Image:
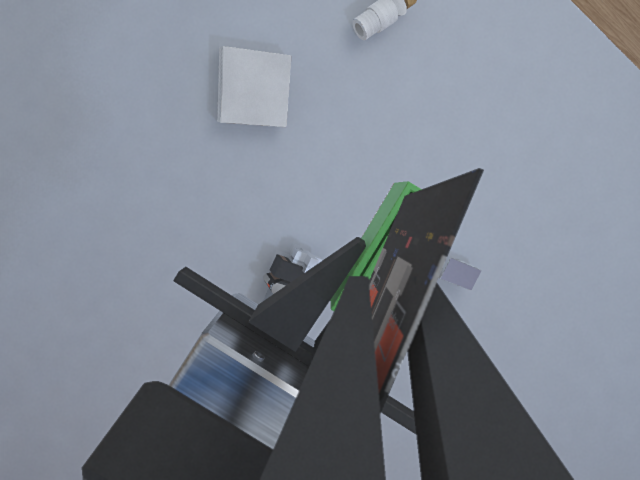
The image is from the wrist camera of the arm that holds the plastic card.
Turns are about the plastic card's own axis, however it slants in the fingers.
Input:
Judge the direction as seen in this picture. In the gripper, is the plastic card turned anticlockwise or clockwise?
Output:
clockwise

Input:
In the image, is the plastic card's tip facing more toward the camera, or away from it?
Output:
away

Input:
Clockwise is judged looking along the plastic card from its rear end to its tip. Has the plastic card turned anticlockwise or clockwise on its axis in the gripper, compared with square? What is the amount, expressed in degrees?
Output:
22.0 degrees clockwise

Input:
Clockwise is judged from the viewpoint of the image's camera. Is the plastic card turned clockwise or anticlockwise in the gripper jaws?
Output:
clockwise
